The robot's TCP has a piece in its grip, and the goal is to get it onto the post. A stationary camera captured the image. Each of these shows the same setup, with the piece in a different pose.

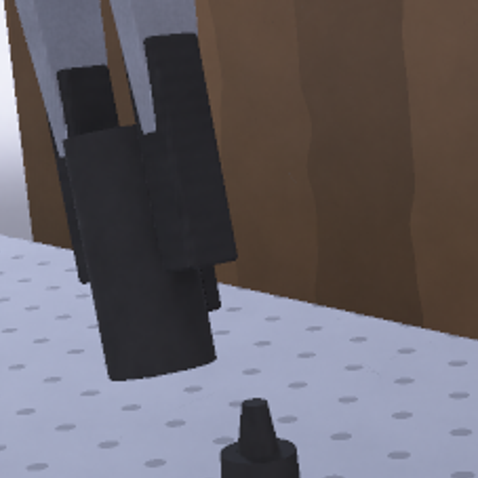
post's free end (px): [254, 402]
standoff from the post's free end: 6.3 mm

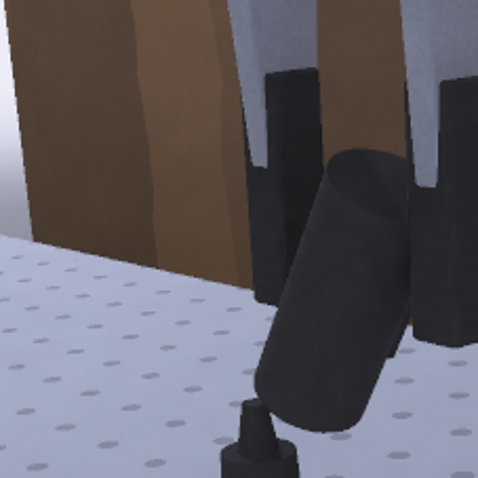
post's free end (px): [254, 402]
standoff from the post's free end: 4.7 mm

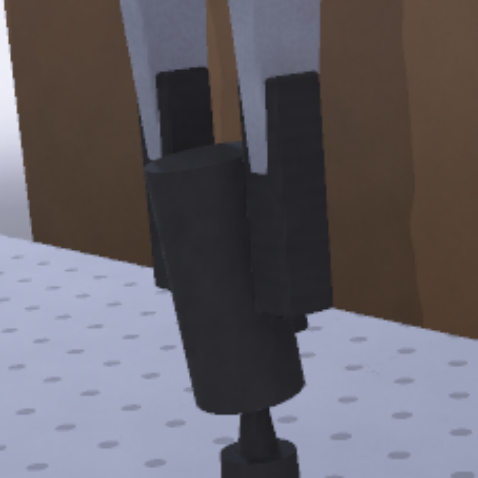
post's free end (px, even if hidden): [254, 402]
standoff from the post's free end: 2.6 mm

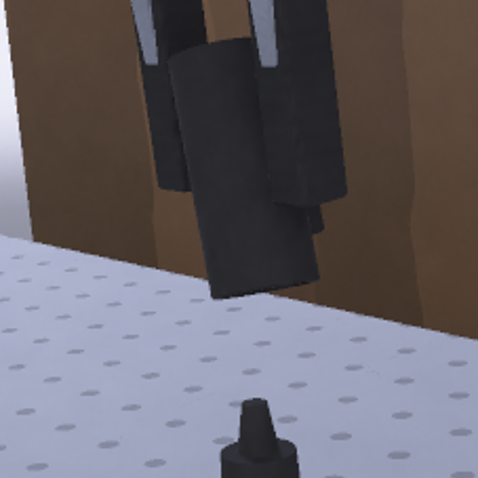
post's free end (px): [254, 402]
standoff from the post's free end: 17.8 mm

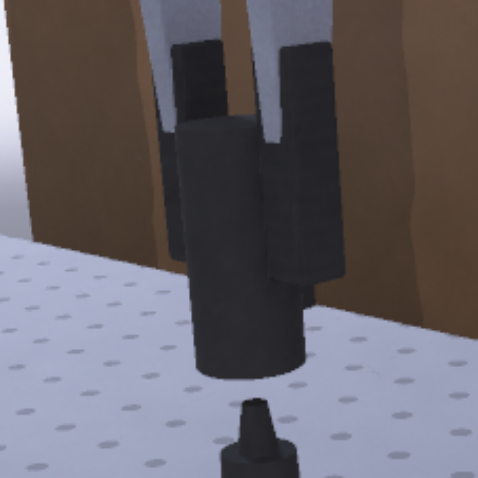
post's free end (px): [254, 402]
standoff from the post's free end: 6.5 mm

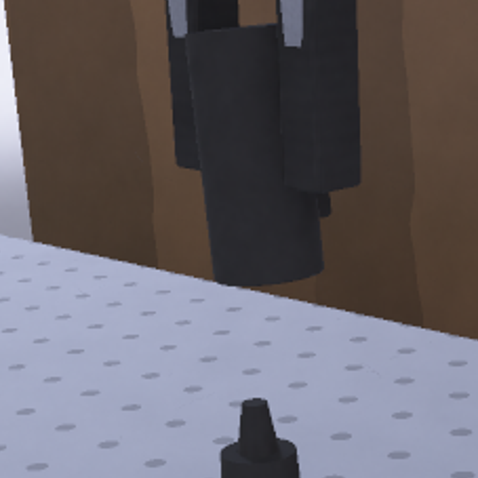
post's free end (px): [254, 402]
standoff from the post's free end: 20.4 mm

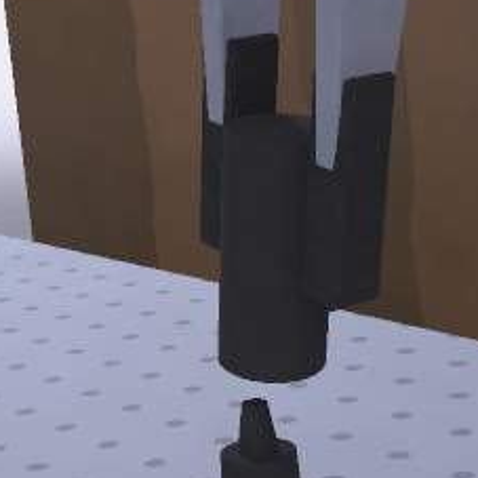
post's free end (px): [254, 402]
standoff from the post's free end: 5.9 mm

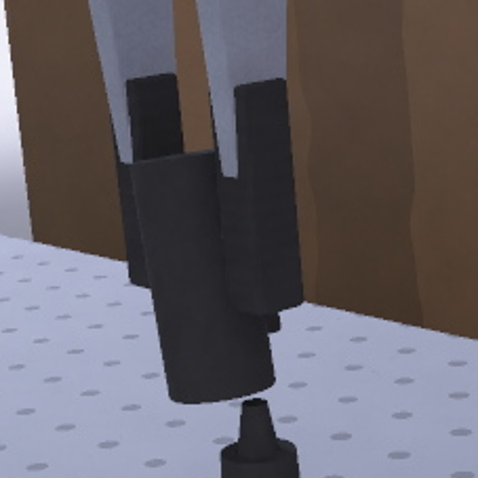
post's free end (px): [254, 402]
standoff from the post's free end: 1.3 mm
